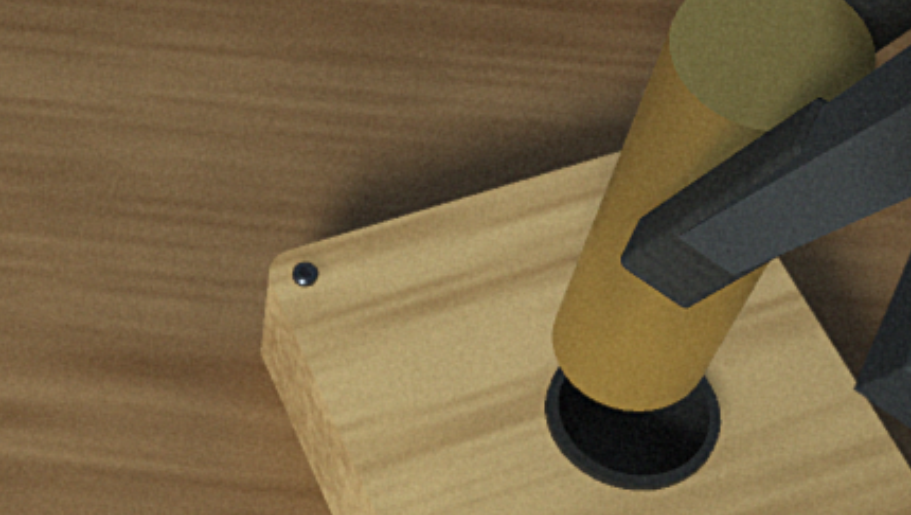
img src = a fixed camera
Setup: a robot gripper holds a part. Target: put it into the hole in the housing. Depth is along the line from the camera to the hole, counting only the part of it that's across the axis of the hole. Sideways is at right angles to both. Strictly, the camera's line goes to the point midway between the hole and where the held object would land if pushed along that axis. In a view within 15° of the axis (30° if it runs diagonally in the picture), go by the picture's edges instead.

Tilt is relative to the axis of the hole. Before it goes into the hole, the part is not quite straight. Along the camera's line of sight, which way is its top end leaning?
Toward the camera
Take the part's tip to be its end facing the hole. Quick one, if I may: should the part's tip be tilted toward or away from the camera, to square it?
Toward
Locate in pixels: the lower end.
(630, 342)
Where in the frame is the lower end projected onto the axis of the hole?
(665, 346)
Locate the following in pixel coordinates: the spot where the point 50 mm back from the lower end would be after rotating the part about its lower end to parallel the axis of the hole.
(731, 122)
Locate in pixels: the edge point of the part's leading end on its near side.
(600, 402)
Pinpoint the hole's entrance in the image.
(633, 409)
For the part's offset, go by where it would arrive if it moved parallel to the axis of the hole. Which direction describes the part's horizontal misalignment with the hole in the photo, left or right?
Left
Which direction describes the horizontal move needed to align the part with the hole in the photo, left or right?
Right
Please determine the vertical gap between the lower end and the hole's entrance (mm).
18.6 mm
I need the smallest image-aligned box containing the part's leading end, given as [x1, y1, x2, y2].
[552, 276, 708, 410]
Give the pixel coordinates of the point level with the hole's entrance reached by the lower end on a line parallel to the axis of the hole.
(600, 405)
